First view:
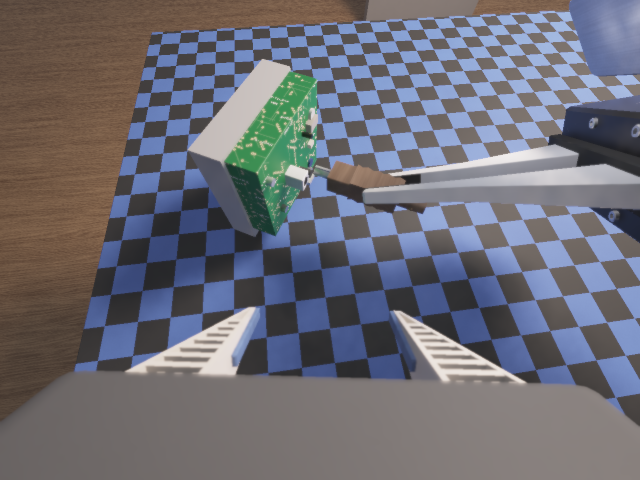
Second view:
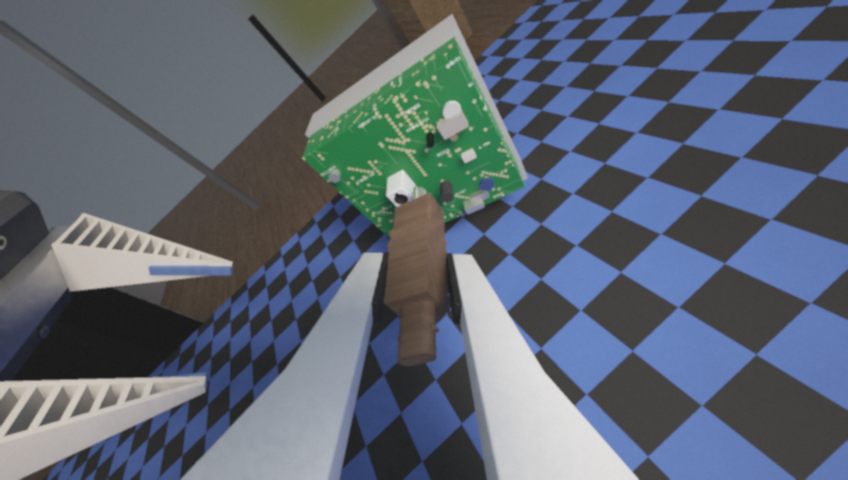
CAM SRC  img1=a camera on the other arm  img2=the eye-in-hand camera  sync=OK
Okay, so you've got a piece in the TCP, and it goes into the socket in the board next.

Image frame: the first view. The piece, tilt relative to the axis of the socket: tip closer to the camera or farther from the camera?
Farther

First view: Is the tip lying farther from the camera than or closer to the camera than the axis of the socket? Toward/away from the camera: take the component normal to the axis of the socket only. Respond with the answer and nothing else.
Farther

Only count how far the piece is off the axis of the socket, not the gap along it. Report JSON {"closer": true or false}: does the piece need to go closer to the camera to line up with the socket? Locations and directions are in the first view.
{"closer": true}

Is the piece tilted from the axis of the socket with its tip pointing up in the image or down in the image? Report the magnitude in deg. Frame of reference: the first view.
1 degree down

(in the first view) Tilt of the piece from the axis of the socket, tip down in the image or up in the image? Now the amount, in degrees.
1 degree down

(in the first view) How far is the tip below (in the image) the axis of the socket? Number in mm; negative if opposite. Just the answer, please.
-8.5
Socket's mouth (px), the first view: [305, 181]
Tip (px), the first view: [315, 170]
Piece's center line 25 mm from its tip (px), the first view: [351, 181]
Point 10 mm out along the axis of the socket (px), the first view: [320, 186]
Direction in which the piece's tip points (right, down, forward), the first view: [-0.92, -0.34, 0.18]
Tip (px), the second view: [419, 192]
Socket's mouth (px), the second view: [401, 199]
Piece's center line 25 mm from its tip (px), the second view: [418, 235]
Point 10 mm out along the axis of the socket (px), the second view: [400, 215]
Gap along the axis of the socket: 2.5 mm
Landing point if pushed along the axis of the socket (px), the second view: [419, 189]
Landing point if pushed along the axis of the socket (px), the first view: [311, 169]
